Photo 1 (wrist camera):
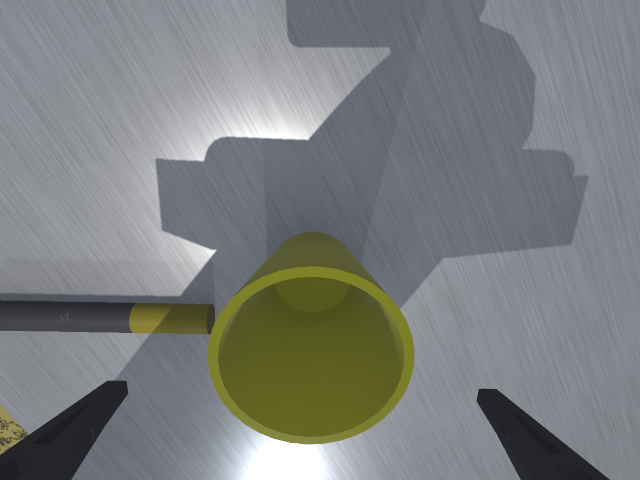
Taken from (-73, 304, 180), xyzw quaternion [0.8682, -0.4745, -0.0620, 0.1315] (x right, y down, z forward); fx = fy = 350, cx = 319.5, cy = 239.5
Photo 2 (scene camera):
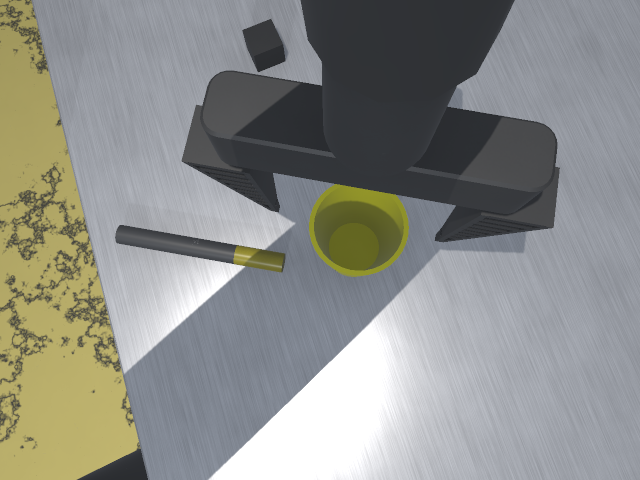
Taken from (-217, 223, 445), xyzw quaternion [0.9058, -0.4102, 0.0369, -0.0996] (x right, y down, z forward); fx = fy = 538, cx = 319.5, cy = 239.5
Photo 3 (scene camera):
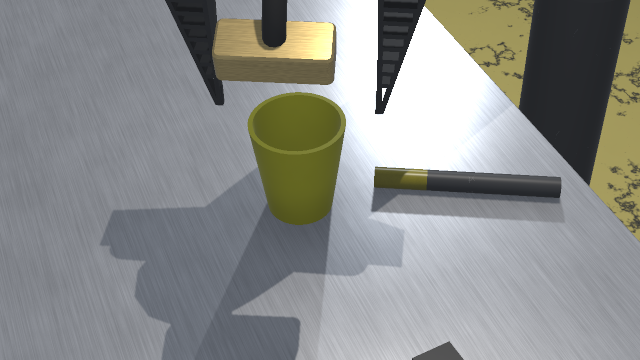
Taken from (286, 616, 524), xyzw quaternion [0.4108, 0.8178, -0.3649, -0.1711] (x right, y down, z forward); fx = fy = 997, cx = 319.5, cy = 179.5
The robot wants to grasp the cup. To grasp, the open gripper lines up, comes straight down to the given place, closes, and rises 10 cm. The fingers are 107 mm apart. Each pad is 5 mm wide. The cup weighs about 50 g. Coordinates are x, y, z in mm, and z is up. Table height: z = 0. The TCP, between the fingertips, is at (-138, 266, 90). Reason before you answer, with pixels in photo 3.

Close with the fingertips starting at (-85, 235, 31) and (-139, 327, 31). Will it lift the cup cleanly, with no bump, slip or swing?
Open fingertips: (222, 193) and (370, 203)
Their height above the table: 31 mm
Way in: clear.
The fingers overlap it by 47 mm from their tips.
They meet a corner or a slope.
That's too steep for friction to hold.
Answer: No.
